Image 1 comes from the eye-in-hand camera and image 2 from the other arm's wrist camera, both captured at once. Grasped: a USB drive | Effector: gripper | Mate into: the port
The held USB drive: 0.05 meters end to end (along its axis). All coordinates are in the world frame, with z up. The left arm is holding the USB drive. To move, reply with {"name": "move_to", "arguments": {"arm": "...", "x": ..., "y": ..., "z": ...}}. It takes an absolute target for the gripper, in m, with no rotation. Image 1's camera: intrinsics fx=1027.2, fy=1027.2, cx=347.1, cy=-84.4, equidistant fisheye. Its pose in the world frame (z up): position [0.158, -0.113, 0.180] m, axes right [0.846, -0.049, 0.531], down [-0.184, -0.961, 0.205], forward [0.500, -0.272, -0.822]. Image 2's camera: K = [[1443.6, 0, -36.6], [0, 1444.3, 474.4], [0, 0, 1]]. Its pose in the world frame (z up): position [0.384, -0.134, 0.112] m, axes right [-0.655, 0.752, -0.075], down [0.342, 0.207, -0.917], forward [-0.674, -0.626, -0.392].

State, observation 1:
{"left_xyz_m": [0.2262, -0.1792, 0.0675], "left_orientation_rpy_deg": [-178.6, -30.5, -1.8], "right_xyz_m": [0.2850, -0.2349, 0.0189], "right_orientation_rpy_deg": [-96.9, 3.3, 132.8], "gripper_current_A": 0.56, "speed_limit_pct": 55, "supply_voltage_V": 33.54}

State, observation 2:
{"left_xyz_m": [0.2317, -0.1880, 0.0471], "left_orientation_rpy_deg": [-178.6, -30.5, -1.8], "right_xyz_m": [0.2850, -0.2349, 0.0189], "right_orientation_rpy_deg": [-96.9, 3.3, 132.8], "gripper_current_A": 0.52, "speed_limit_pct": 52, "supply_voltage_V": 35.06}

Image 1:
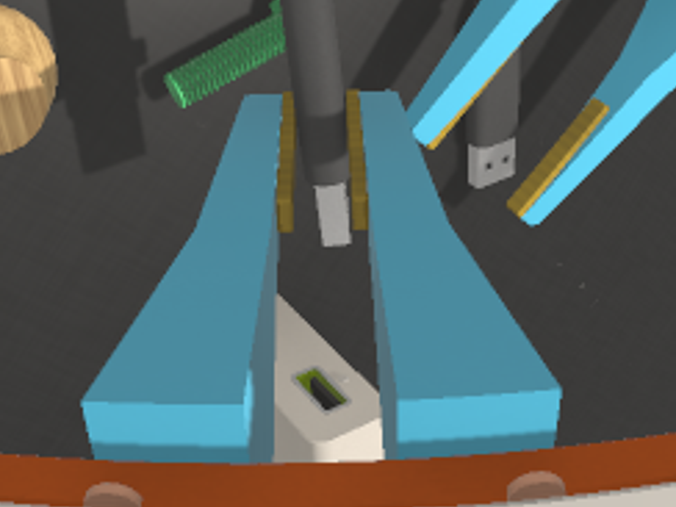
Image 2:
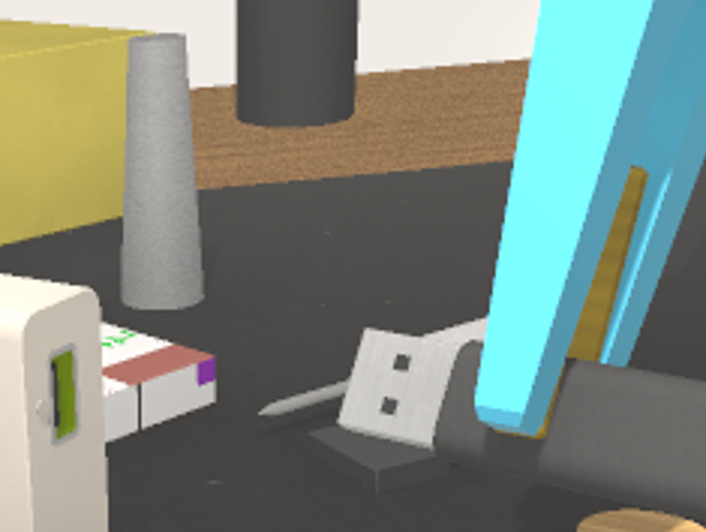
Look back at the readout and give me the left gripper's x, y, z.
[0.2317, -0.1880, 0.0471]
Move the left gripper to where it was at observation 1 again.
{"name": "move_to", "arguments": {"arm": "left", "x": 0.2262, "y": -0.1792, "z": 0.0675}}
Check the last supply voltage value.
35.06 V
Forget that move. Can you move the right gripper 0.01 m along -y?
{"name": "move_to", "arguments": {"arm": "right", "x": 0.2850, "y": -0.2449, "z": 0.0189}}
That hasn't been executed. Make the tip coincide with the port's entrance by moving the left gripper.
{"name": "move_to", "arguments": {"arm": "left", "x": 0.2316, "y": -0.2332, "z": 0.0368}}
